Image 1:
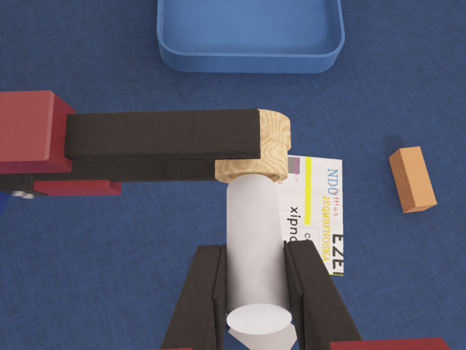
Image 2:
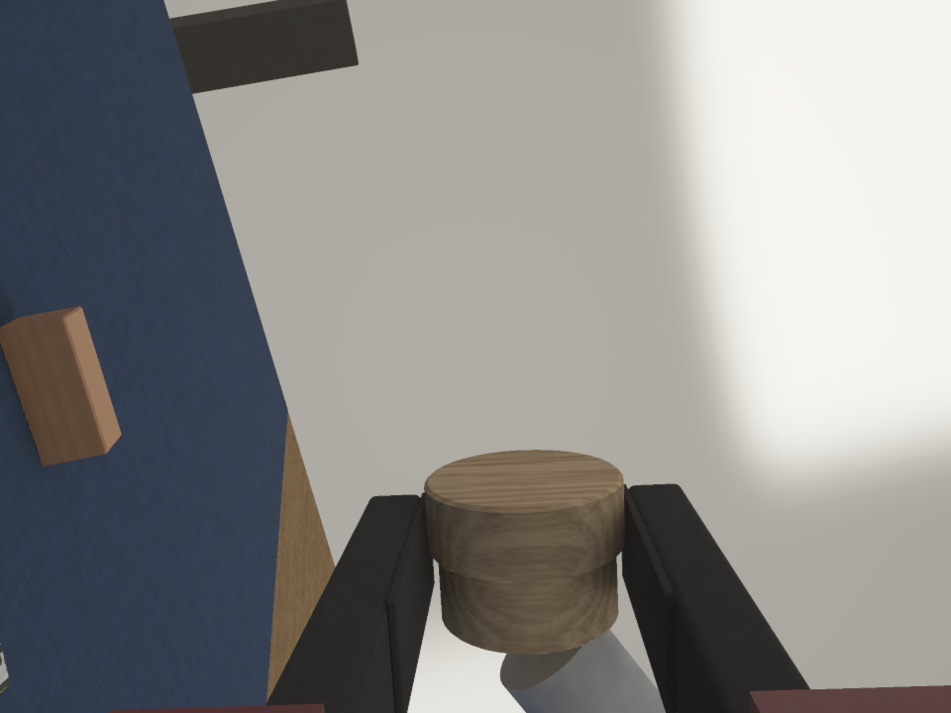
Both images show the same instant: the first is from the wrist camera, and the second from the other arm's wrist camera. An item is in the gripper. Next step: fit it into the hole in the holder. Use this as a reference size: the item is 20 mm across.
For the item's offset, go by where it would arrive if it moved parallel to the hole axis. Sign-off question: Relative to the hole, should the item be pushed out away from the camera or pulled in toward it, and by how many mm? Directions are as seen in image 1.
Out away from the camera, 2.6 mm
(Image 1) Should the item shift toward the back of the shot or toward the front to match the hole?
Toward the back
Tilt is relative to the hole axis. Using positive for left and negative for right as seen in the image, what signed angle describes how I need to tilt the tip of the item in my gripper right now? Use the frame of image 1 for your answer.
-2°
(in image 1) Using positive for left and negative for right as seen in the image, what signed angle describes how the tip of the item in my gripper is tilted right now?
2°
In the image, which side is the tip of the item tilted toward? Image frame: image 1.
Left
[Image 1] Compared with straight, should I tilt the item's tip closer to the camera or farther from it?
Closer to the camera.
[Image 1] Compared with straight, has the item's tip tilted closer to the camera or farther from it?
Farther from the camera.
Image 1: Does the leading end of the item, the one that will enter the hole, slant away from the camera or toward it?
away
